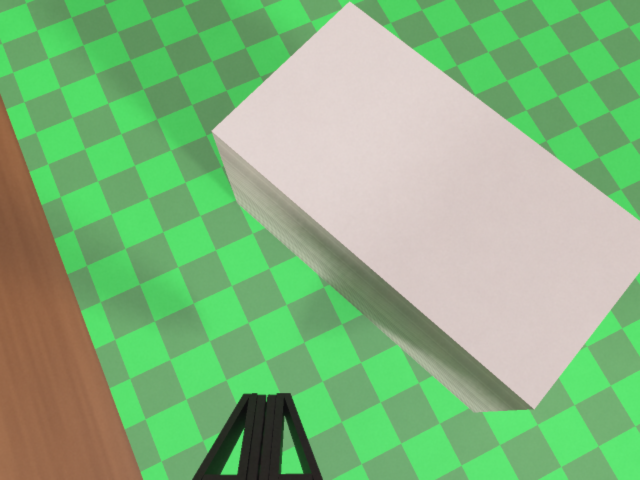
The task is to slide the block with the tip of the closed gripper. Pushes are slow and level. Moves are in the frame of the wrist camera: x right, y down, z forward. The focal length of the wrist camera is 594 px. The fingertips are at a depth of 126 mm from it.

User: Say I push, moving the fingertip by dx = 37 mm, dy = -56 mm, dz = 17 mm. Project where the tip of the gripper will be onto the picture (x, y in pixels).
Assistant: (425, 151)

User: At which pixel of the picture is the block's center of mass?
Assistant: (415, 218)

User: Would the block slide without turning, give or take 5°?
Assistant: No.

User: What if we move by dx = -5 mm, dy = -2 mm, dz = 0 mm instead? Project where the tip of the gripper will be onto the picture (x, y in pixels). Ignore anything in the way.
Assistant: (245, 394)
